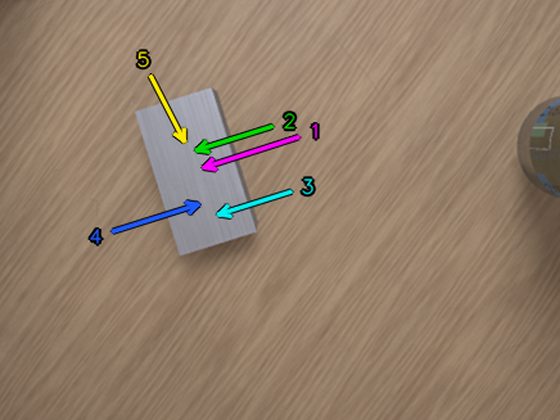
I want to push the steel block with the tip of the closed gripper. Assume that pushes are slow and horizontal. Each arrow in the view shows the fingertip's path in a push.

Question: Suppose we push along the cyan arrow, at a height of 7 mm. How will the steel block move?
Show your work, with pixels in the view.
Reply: The push goes from (290, 191) to (219, 214).
In the view, it goes mostly left.
The center of mass is at (199, 169).
The push's line passes below the center of mass.
Pushing left, below the center of mass, turns it clockwise.
Answer: It slides, and turns clockwise by about 35° (seen from above).
